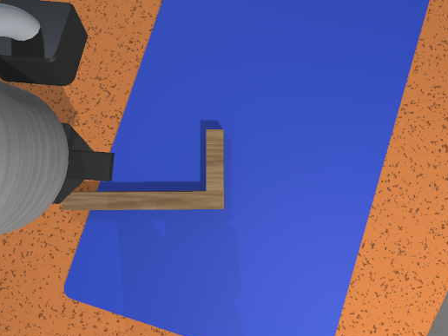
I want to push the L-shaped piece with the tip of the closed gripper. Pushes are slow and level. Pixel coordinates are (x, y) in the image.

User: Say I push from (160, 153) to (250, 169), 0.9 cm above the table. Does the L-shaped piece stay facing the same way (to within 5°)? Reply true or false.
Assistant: false
